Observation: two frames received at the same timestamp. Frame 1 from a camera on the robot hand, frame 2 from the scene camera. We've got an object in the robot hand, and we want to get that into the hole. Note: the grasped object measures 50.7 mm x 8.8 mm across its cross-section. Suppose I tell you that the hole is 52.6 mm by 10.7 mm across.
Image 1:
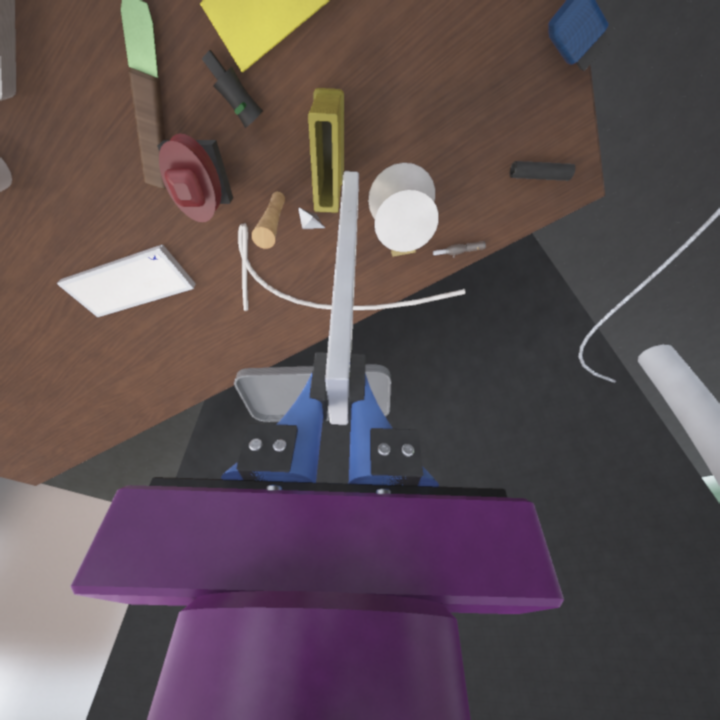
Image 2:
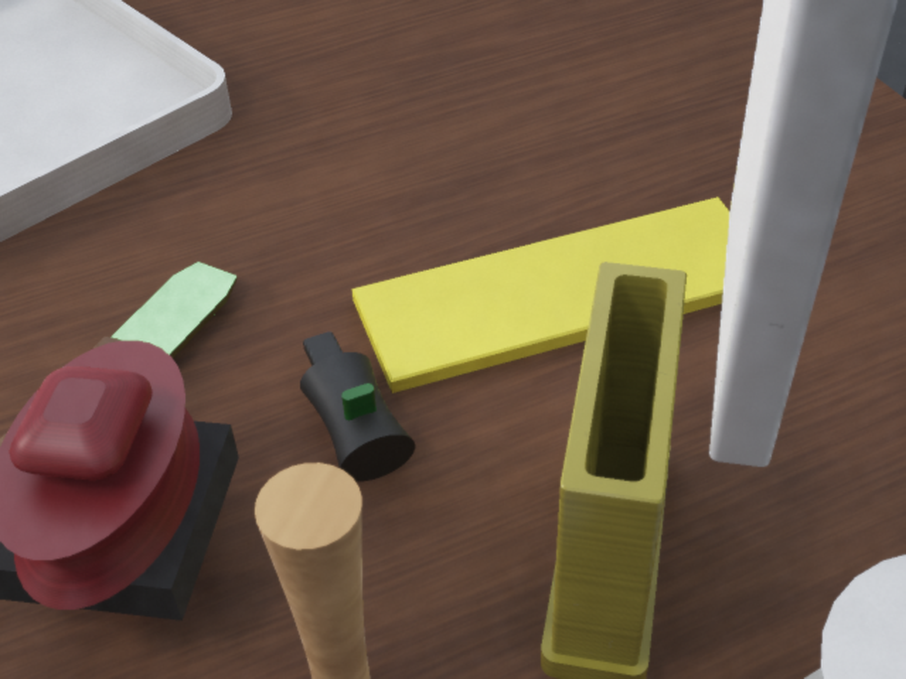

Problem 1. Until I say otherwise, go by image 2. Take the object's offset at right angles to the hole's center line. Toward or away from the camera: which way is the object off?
Toward the camera
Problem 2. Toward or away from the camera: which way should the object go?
Away from the camera
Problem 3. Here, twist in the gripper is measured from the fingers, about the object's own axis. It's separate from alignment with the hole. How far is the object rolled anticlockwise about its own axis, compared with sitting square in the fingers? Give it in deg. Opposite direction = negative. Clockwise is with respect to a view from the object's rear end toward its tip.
0
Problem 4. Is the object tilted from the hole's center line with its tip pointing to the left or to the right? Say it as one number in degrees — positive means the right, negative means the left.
1
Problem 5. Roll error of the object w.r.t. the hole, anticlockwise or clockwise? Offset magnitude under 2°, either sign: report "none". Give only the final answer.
none
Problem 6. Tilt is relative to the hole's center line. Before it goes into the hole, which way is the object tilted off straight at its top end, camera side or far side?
Camera side
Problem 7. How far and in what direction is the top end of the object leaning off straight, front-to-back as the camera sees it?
11° toward the camera
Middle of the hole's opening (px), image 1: (324, 168)
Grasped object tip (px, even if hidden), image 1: (350, 210)
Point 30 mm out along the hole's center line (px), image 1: (321, 186)
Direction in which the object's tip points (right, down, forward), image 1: [0.03, -0.86, 0.51]
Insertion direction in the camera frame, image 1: [0.00, -0.75, 0.66]
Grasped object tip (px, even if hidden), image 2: (748, 326)
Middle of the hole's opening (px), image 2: (629, 369)
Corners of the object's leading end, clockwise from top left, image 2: (733, 206), (780, 210), (765, 466), (712, 459)
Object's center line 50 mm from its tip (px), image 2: (795, 98)
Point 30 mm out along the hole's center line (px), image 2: (642, 248)
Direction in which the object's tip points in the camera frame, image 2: [0.09, 0.56, 0.82]
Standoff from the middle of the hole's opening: 29 mm
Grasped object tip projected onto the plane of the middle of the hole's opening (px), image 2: (724, 442)
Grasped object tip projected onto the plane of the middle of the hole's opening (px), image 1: (351, 191)
